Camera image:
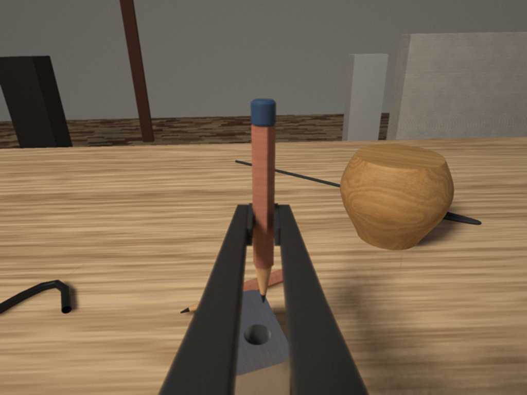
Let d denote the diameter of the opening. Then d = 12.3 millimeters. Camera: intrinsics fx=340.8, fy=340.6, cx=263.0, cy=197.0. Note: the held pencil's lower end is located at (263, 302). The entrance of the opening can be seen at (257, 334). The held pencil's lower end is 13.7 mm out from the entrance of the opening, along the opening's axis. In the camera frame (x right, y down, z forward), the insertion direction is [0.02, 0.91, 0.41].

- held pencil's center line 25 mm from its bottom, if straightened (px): (262, 256)
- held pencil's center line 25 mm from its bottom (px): (263, 255)
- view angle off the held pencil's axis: 50 degrees
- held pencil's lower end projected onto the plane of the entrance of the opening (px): (263, 325)

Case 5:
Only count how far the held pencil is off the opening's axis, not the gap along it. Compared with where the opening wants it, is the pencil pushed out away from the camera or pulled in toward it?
Pushed out

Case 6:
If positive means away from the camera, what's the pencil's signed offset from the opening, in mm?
+6 mm
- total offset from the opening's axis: 6 mm
